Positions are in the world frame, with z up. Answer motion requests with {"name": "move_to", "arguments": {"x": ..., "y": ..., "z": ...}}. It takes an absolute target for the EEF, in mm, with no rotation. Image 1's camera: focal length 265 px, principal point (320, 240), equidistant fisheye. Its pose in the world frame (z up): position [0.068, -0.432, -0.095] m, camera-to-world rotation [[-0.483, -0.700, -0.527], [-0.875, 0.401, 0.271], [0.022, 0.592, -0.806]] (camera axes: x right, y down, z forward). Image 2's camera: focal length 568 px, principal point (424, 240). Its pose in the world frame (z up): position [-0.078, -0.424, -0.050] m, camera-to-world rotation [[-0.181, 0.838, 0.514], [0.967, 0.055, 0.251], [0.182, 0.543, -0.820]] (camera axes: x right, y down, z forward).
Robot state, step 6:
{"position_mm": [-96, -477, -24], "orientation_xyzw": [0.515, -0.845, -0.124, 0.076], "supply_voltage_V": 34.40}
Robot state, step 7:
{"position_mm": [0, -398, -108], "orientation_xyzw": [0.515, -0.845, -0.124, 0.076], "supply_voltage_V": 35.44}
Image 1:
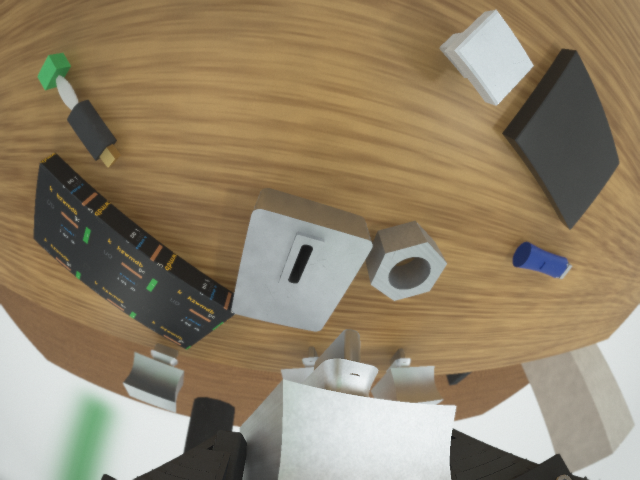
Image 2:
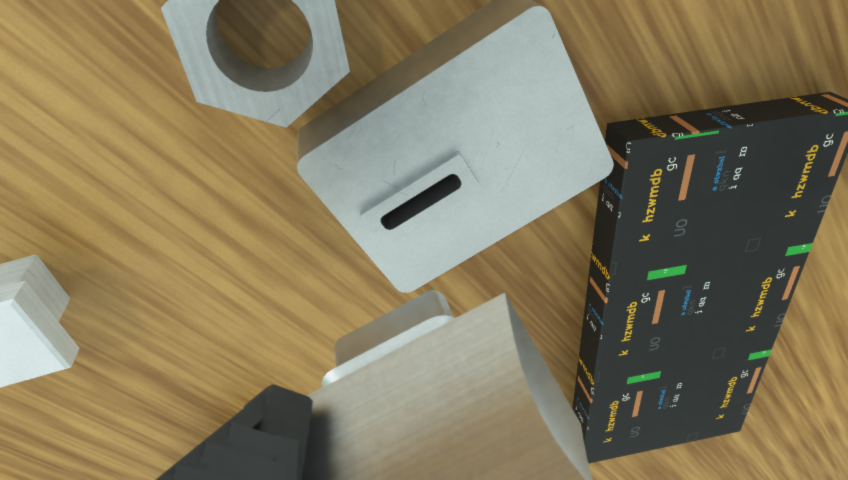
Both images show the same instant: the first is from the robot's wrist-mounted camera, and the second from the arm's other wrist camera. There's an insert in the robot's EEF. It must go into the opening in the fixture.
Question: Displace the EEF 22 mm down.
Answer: {"name": "move_to", "arguments": {"x": 0, "y": -398, "z": -130}}
